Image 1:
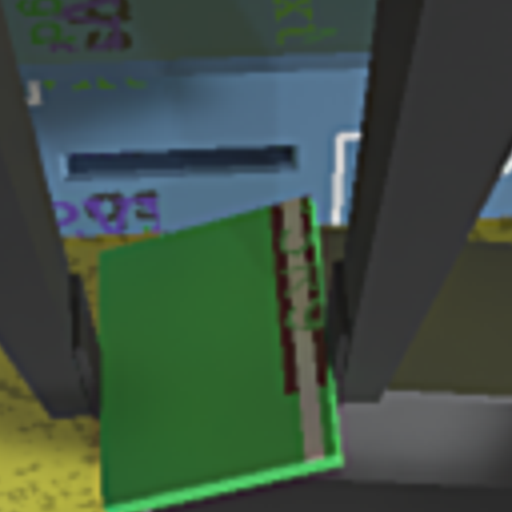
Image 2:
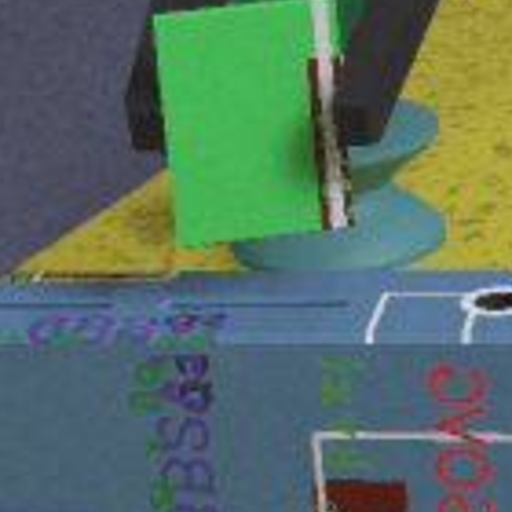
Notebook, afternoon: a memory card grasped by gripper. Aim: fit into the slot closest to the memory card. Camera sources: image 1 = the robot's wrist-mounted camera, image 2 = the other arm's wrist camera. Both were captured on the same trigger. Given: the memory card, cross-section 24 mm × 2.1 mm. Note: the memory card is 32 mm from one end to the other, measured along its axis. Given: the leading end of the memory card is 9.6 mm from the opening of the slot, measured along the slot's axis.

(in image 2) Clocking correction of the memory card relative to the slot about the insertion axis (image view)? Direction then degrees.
CW 18.0 deg
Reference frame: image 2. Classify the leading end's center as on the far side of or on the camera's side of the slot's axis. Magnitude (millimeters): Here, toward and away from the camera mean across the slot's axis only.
0.2 mm to the camera's side
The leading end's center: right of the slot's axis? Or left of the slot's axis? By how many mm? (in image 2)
2.4 mm right
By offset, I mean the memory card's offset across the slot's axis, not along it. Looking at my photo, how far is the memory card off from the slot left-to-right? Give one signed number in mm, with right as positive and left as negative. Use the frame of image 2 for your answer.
+2.4 mm
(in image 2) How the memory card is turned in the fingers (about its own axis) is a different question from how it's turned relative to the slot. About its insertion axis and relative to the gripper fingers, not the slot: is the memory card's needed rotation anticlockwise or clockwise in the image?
clockwise
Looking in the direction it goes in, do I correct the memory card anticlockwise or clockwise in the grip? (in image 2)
clockwise
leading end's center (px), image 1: (205, 228)
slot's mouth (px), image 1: (179, 163)
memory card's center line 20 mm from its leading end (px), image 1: (214, 384)
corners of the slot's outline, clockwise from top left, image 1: (64, 158), (292, 149), (291, 167), (67, 177)
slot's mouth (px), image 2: (254, 302)
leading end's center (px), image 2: (265, 235)
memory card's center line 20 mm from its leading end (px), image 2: (251, 93)
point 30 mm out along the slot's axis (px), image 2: (233, 92)
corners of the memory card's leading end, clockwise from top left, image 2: (177, 243), (352, 222), (354, 227), (178, 248)
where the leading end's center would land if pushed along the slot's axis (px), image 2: (272, 301)
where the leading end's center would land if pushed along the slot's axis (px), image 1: (200, 159)
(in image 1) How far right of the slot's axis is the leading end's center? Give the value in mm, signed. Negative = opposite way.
2.3
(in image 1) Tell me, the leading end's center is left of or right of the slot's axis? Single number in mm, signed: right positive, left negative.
2.3
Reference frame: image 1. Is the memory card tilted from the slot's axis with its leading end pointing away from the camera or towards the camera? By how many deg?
0.0 deg
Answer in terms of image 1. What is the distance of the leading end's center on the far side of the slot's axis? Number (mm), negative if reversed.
-0.4
